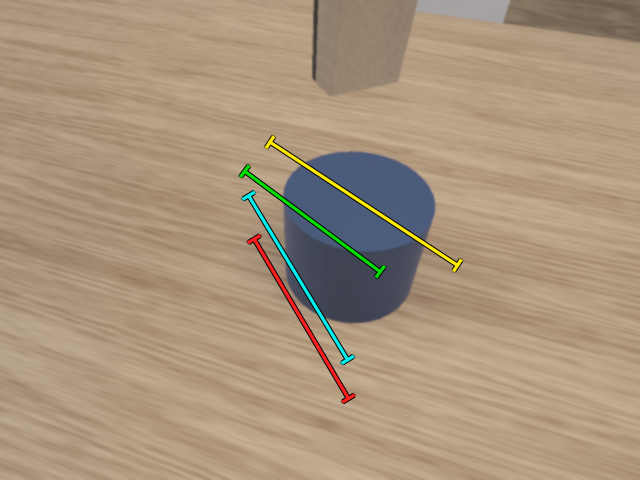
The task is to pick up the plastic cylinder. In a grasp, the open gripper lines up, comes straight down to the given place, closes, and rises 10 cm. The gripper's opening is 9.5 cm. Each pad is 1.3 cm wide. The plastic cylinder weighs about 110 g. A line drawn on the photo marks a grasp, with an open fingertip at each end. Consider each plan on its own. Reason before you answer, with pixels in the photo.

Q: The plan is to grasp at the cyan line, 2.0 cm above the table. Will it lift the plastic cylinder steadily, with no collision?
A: Open fingertips: (248, 195) and (347, 359)
Way in: clear.
The fingers overlap it by 2.5 cm from their tips.
They only catch its edge, so the first finger pushes it aside.
Answer: No.

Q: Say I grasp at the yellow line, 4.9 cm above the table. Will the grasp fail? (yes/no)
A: Open fingertips: (270, 142) and (457, 265)
Way in: clear.
Between the pads: nothing. They close 0.3 cm short of it.
Answer: yes
